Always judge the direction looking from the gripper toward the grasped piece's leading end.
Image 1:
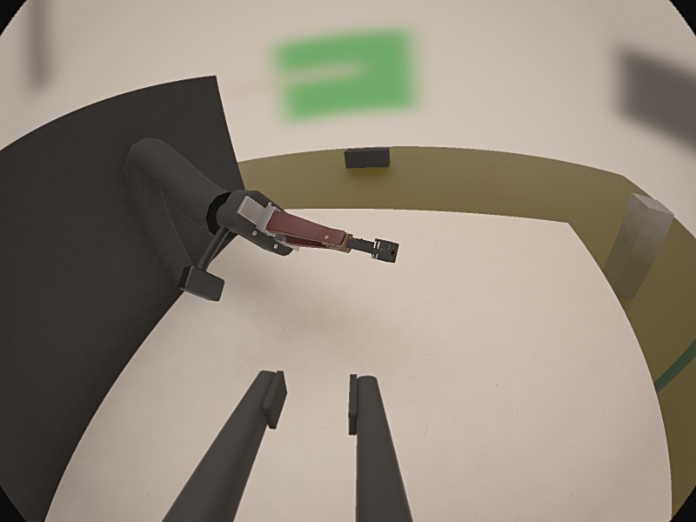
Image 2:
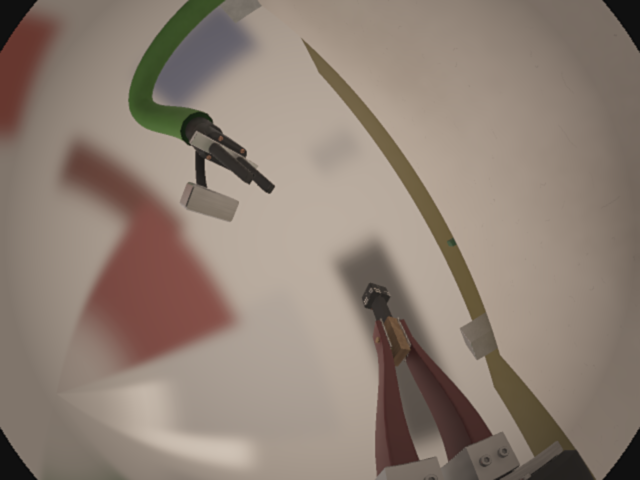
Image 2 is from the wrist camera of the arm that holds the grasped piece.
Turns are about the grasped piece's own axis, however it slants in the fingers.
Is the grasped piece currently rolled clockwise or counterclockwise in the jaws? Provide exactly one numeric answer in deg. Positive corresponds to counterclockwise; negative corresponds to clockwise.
-19
